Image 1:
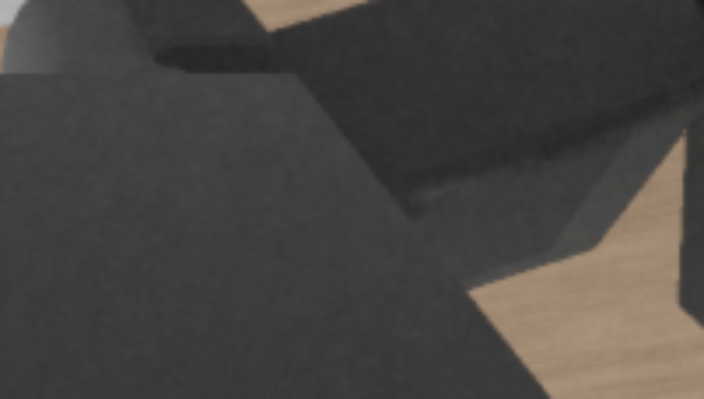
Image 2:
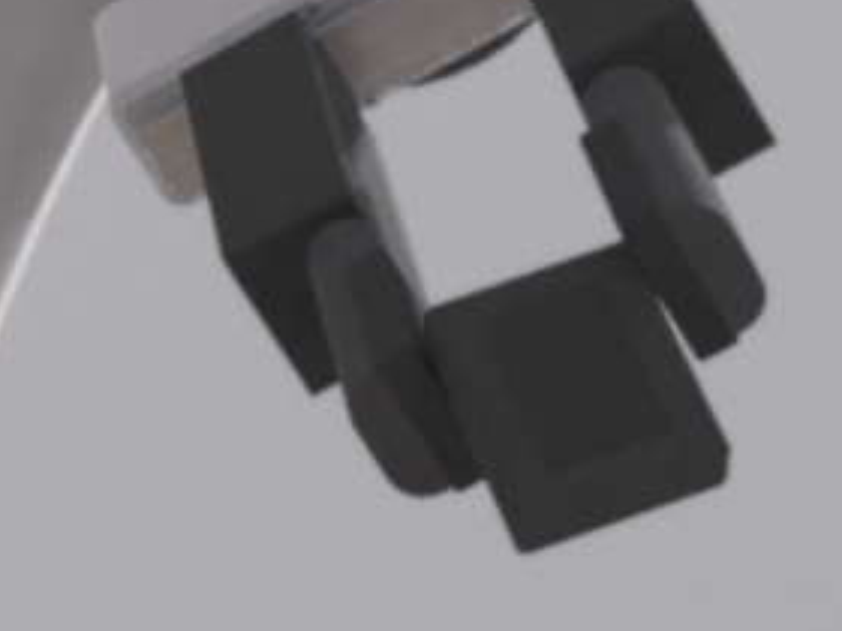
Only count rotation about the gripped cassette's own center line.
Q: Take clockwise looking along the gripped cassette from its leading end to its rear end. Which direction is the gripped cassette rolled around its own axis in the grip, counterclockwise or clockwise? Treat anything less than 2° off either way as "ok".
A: Clockwise
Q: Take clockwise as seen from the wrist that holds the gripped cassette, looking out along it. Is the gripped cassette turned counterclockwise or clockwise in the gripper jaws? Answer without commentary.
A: Counterclockwise
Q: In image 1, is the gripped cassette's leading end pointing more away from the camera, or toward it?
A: Away
